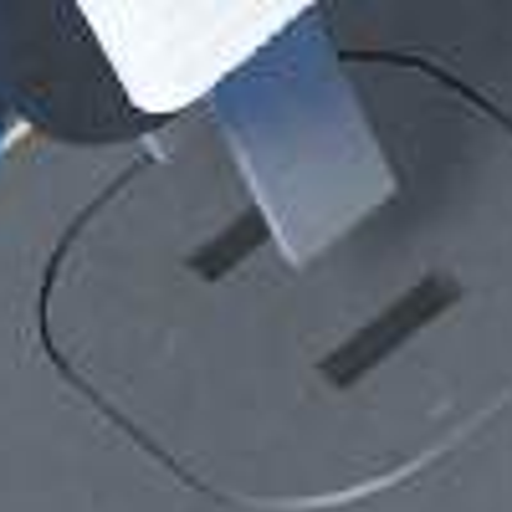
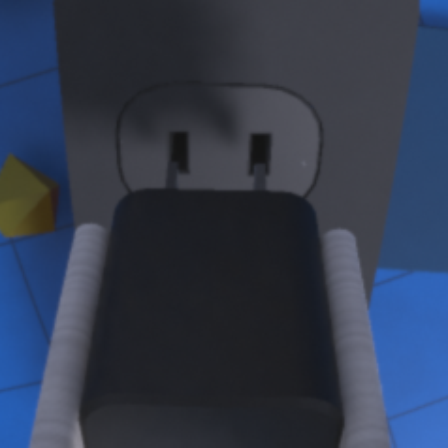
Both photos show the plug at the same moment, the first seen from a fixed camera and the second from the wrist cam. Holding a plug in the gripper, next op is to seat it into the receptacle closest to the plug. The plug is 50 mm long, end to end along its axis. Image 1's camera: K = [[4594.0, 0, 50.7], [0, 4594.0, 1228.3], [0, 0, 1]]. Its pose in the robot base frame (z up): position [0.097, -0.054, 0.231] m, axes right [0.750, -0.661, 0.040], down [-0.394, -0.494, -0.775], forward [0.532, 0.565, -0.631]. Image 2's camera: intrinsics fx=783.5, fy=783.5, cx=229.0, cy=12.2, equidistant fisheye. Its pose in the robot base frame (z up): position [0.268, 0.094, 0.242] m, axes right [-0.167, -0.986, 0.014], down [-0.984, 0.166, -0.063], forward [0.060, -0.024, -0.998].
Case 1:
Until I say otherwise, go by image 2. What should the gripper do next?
It's lined up and straight, so slide it straight in.
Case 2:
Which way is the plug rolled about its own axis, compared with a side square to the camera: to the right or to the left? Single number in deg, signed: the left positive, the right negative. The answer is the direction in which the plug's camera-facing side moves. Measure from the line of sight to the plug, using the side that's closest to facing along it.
0
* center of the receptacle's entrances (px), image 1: [319, 272]
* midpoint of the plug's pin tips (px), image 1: [274, 175]
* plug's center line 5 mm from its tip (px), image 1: [240, 105]
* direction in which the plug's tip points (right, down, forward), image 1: [0.38, 0.53, 0.75]
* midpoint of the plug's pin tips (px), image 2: [216, 178]
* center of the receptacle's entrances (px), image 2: [218, 153]
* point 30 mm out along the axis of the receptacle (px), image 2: [216, 291]
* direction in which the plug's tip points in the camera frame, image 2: [0.00, -0.43, 0.90]
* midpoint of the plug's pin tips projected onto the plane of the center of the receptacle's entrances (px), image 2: [216, 152]
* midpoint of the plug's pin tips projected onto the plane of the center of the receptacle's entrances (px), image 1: [318, 266]
